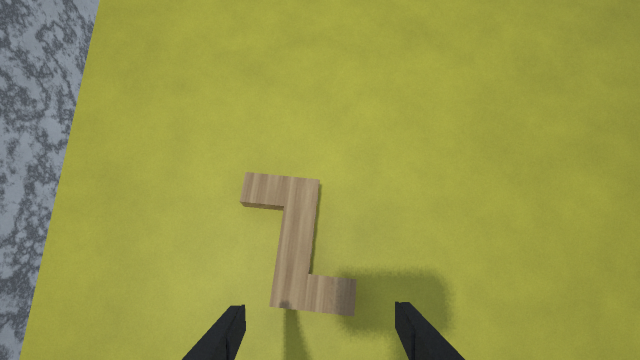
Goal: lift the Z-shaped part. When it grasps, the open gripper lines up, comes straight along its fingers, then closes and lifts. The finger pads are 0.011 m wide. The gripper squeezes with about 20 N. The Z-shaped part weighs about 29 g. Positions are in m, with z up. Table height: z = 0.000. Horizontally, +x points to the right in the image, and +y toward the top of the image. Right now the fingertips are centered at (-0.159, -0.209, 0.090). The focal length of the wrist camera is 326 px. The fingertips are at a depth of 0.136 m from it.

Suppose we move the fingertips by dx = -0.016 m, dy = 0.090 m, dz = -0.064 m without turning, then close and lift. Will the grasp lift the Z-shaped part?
No

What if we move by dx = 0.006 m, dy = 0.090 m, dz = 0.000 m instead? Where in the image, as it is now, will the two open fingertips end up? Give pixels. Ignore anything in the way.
(270, 125) and (392, 123)

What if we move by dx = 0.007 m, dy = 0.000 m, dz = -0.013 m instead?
(267, 315) and (404, 312)

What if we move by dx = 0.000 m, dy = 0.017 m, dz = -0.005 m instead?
(251, 274) and (389, 271)

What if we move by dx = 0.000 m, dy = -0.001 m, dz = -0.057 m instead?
(266, 312) and (373, 310)

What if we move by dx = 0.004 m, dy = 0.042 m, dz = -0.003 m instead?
(262, 219) and (394, 217)

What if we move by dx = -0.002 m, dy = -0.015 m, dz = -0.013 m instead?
(245, 351) and (386, 348)

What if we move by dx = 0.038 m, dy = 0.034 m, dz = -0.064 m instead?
(330, 251) and (427, 250)
